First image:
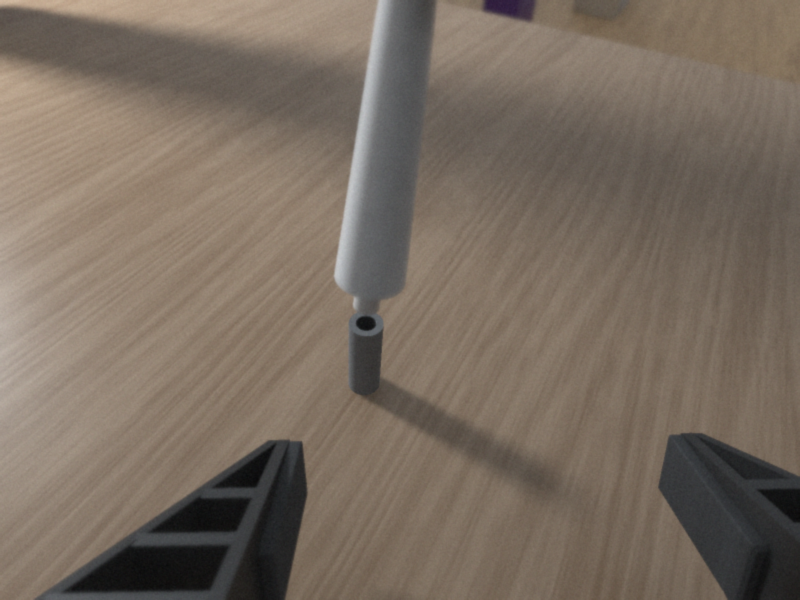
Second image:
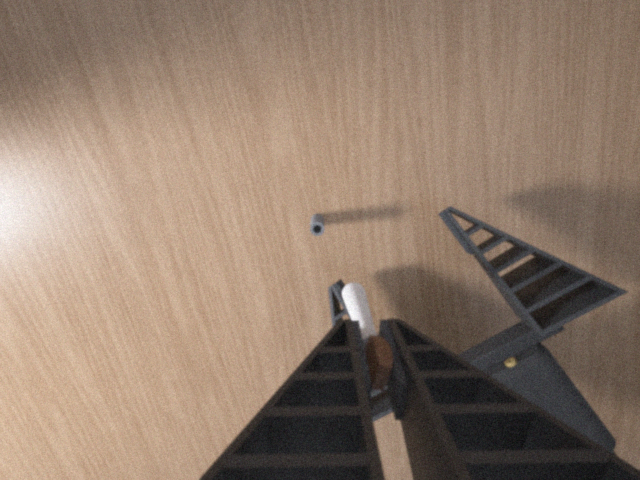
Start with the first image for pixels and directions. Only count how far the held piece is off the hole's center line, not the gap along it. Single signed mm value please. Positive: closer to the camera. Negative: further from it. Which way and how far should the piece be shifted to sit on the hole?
-24.2
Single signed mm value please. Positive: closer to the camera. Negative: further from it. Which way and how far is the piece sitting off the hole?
24.2
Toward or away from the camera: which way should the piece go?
Away from the camera
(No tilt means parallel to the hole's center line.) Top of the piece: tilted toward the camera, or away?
Away
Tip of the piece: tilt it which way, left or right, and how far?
4° to the right
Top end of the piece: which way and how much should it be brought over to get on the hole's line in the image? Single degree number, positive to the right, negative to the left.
-4°
